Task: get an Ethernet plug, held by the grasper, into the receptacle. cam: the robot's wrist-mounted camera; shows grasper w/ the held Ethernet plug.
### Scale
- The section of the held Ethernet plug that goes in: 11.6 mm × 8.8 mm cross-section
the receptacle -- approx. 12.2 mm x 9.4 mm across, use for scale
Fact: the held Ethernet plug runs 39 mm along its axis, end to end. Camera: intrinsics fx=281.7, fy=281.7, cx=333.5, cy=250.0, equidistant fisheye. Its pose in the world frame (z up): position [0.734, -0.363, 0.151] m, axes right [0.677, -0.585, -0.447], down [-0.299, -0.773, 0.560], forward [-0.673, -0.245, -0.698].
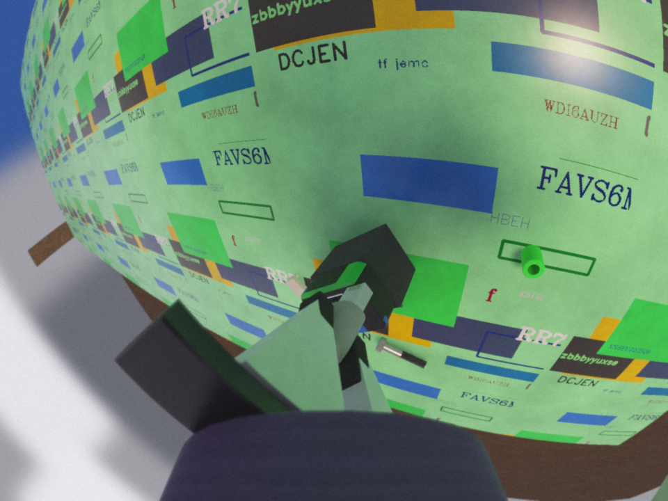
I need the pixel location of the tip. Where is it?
(360, 290)
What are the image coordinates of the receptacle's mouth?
(337, 301)
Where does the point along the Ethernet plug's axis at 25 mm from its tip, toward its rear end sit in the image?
(336, 328)
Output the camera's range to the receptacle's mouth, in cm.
15.9 cm
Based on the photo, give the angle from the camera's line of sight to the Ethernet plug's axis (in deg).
49 degrees
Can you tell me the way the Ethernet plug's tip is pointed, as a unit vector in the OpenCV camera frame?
[0.45, -0.56, 0.70]
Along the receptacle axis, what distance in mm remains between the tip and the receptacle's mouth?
7.3 mm
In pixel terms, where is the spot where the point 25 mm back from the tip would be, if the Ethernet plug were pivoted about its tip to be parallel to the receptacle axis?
(336, 328)
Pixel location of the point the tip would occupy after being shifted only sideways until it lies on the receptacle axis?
(332, 310)
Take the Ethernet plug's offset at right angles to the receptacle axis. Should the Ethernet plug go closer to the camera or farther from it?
Farther
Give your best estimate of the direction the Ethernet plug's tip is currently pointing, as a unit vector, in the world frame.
[0.00, 0.00, -1.00]
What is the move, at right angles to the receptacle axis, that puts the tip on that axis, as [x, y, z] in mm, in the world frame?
[-26.6, -7.9, 0.0]
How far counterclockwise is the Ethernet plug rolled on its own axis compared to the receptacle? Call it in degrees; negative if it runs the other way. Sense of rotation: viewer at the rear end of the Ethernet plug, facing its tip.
0
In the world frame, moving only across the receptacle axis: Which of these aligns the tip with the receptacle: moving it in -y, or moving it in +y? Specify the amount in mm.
-y, 7.9 mm
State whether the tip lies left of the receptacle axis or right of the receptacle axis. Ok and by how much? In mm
right, 6.6 mm
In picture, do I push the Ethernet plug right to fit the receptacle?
No
